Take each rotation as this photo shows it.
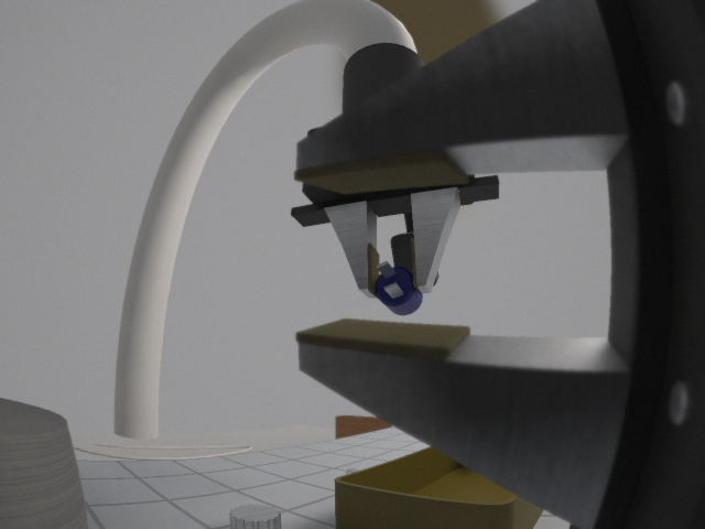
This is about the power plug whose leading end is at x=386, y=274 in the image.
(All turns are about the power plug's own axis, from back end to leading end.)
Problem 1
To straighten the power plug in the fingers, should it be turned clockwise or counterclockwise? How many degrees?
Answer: clockwise, 18°
